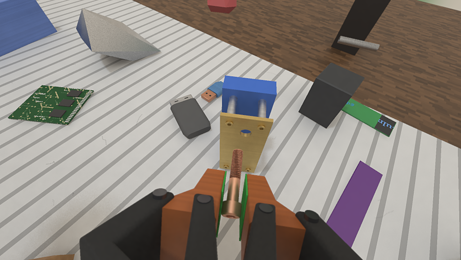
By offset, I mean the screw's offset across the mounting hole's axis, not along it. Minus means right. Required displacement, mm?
-3.3 mm
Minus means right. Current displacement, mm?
3.3 mm
